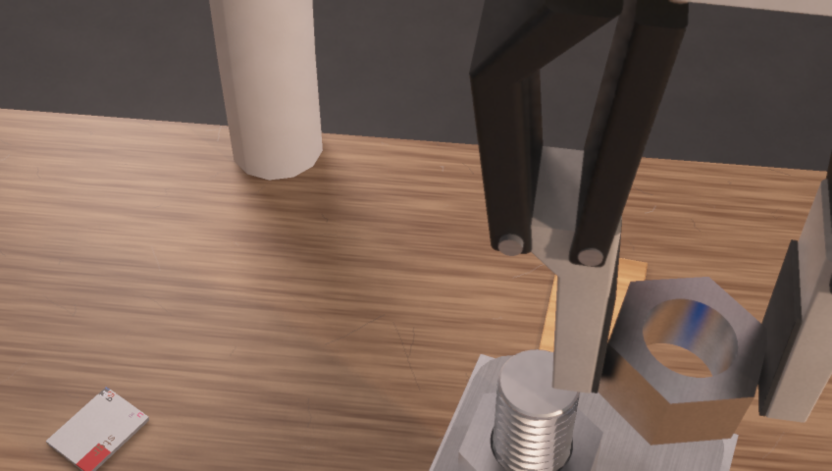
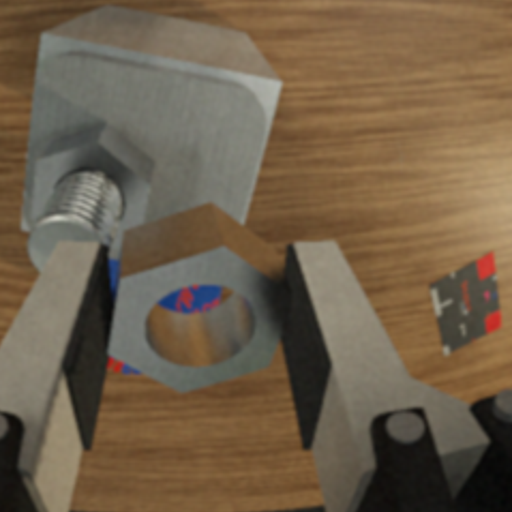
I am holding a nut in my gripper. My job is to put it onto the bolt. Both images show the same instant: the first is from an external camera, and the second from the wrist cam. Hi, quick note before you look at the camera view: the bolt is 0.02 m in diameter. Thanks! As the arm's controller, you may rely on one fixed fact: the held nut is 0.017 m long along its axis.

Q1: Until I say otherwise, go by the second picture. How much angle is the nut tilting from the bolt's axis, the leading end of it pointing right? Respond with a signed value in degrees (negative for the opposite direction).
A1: -6
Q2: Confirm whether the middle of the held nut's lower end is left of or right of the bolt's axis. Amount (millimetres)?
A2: Right, 28.3 mm
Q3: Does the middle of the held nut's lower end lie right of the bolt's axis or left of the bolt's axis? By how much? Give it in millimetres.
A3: Right, 28.3 mm
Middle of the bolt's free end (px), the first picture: (539, 381)
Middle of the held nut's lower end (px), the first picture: (670, 381)
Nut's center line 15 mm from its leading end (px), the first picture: (687, 342)
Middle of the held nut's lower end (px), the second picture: (192, 276)
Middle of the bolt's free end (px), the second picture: (65, 253)
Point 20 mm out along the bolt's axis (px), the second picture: (43, 307)
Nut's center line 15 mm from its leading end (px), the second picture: (199, 321)
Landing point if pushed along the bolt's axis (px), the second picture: (192, 258)
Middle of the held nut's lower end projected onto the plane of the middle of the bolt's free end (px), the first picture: (665, 399)
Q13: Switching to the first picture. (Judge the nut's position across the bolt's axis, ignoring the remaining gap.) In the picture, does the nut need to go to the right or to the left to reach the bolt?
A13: It needs to go to the left.
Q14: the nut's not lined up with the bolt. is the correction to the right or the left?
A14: to the left
